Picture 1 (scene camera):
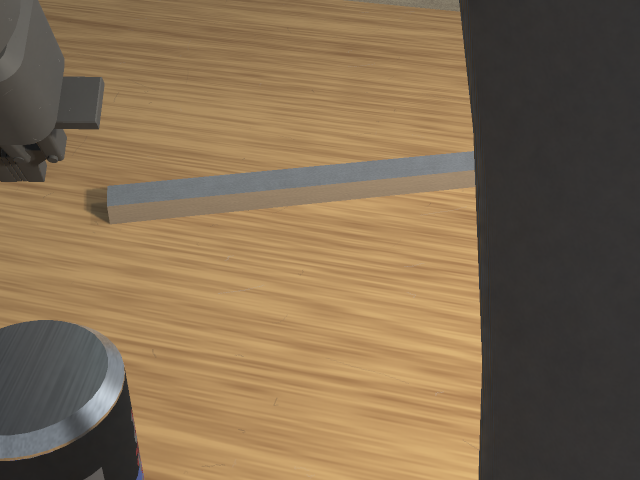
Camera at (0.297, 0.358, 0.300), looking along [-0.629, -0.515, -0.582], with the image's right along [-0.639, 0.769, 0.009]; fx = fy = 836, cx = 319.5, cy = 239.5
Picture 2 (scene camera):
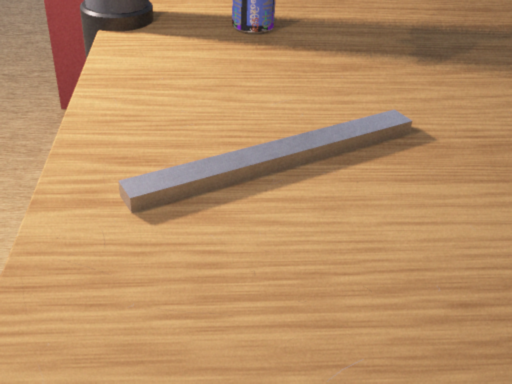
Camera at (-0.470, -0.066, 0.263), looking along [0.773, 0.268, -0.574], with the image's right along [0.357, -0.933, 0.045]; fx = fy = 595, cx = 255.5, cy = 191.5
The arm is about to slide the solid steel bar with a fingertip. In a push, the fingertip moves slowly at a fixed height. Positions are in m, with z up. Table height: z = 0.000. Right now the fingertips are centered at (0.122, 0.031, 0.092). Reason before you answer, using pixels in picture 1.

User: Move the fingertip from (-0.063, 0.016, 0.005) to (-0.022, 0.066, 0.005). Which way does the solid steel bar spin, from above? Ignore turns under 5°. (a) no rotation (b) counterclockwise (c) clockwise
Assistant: Center of mass: (314, 184)
Path: (266, 169) to (281, 221)
Looking along the push, its line passes 0.028 m right of the center of mass.
Pushing on the right turns it counterclockwise.
Answer: b
